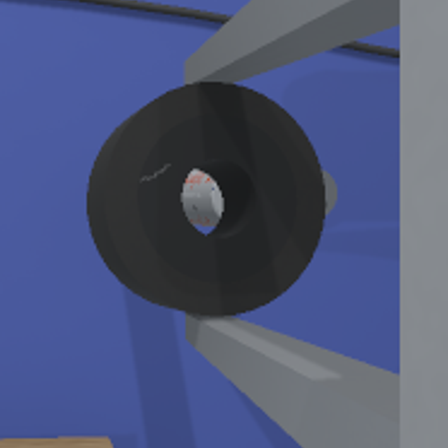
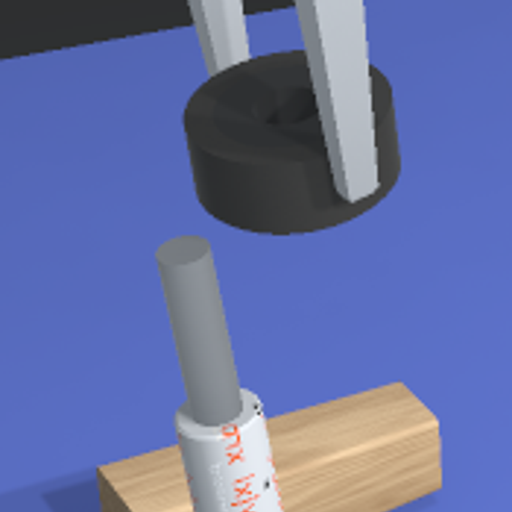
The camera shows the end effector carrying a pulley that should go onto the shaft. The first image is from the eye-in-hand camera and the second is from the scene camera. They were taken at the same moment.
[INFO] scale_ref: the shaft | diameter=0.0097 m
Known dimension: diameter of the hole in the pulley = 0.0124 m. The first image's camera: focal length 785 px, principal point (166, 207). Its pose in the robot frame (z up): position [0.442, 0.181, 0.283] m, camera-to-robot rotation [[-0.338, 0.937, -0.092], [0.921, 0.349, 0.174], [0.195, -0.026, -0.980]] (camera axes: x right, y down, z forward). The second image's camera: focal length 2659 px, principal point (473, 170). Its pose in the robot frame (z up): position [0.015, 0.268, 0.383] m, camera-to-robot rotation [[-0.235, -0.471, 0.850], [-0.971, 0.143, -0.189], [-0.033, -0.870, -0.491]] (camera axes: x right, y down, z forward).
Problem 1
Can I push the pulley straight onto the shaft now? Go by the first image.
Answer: Not yet. Tilt the pulley's tail end 4° down in the image, pivoting on its leading end. Move the pulley 1.8 mm up in the image and 25.6 mm farther from the camera. Then push it straight on.
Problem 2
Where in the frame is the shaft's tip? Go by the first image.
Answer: (314, 193)
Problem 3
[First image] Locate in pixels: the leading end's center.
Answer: (189, 204)
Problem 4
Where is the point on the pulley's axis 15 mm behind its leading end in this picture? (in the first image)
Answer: (219, 198)
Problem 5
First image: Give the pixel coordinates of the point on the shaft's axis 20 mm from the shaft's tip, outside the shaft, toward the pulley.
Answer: (370, 192)
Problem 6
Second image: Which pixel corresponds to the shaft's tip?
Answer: (182, 250)
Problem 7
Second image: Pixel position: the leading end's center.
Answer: (298, 177)
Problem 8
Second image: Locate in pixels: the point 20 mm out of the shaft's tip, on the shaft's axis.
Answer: (161, 151)
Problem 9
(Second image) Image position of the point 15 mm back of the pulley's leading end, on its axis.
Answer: (288, 106)
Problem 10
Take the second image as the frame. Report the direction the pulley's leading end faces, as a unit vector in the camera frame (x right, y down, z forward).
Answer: [0.09, 0.83, 0.55]
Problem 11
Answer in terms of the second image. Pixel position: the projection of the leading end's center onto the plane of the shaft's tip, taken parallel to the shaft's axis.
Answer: (301, 190)
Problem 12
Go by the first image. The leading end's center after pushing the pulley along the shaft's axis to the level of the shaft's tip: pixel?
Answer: (185, 203)
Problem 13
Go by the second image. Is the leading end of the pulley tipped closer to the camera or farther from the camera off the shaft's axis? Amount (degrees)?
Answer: Farther, 3°
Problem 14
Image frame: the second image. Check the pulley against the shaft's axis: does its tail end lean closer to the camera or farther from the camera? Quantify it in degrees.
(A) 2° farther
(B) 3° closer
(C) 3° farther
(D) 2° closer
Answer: B
